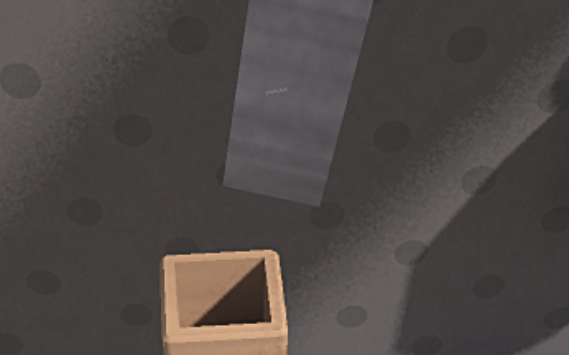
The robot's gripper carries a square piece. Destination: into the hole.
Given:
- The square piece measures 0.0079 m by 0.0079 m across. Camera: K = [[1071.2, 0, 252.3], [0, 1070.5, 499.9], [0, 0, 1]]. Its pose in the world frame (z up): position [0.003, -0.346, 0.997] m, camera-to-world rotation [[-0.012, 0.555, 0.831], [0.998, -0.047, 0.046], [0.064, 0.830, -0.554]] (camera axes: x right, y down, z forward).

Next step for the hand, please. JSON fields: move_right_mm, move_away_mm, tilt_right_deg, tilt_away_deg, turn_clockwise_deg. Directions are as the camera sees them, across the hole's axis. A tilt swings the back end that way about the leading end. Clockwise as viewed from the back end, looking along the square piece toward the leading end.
{"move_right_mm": -4.9, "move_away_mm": -3.3, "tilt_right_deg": -8, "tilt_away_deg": 8, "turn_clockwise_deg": -13}

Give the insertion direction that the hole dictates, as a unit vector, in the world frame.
[1.00, 0.02, 0.02]

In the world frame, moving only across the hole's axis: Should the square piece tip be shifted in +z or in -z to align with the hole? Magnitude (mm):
3.0 mm +z

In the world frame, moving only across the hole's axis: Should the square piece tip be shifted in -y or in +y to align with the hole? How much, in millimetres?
5.0 mm -y

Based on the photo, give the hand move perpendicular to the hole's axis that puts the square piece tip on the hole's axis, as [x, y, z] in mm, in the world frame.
[0.0, -5.0, 3.0]

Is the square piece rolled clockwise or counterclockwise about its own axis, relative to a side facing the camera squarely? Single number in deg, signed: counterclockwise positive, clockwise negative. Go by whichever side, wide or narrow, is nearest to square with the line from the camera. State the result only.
-0.2
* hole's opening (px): (221, 291)
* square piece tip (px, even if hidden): (277, 165)
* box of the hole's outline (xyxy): [174, 257, 271, 328]
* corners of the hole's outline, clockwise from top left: (174, 262), (264, 257), (271, 322), (177, 328)
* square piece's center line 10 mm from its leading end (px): (297, 65)
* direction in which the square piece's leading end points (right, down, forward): [-0.13, 0.46, 0.88]
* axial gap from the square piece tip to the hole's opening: 10.9 mm
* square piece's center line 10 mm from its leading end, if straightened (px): (279, 53)
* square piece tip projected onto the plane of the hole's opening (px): (276, 265)
